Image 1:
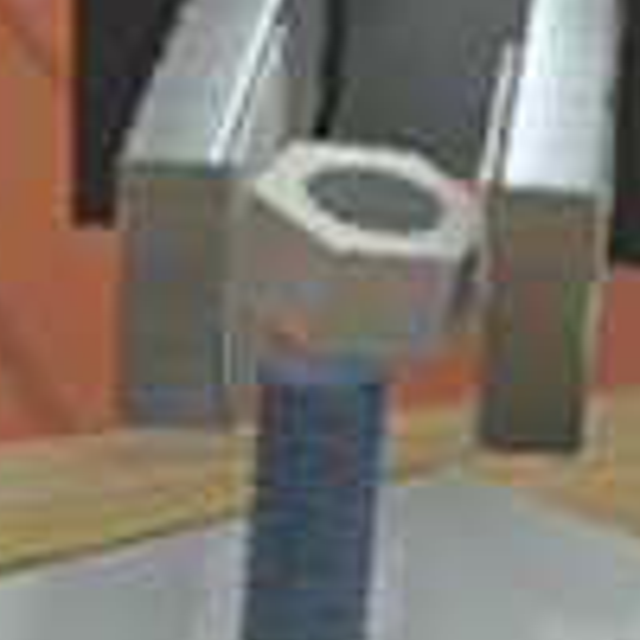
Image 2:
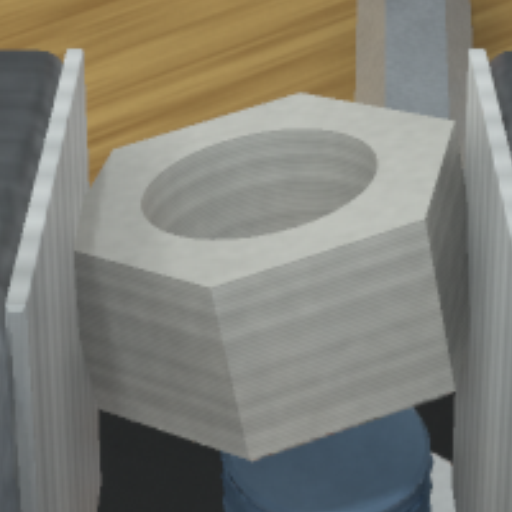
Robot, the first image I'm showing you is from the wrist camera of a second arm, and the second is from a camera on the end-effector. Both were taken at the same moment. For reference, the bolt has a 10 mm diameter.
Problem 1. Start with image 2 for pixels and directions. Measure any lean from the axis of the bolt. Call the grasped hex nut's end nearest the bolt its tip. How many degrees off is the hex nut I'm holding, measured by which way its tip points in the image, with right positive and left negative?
10°

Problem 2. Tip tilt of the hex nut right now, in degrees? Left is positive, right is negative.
-10°

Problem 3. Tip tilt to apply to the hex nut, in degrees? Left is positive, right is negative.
+10°

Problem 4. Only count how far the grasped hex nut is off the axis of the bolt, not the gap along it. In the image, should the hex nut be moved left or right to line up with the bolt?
Right

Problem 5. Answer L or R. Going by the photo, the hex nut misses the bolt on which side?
L

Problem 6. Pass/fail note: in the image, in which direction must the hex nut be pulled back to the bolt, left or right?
Right

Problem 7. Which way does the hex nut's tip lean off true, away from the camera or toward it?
Toward

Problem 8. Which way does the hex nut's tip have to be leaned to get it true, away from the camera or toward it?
Away

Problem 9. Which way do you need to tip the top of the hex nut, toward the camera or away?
toward
